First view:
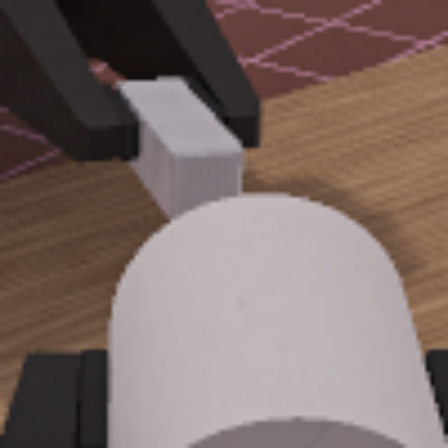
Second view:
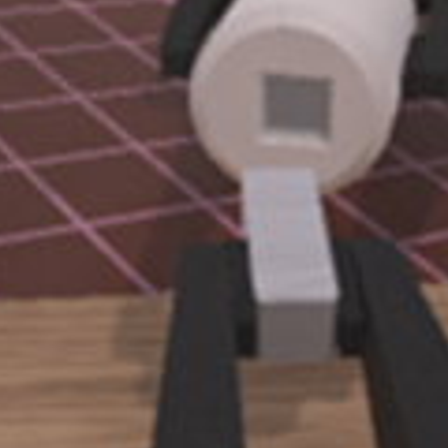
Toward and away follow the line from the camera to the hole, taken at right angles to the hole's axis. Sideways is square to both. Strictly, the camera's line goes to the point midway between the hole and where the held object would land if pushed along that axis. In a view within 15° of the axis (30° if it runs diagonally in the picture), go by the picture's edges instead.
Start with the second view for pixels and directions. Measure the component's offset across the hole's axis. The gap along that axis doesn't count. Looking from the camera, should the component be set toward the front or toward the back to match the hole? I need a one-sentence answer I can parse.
It should be set toward the back.

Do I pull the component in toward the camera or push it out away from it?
Push it out away from the camera, 1 mm.

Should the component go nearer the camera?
No

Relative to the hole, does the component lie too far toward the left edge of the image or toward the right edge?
It lies too far toward the right edge.

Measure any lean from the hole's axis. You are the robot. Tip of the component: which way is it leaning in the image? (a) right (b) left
b

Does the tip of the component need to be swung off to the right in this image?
Yes.

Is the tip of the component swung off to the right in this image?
No.
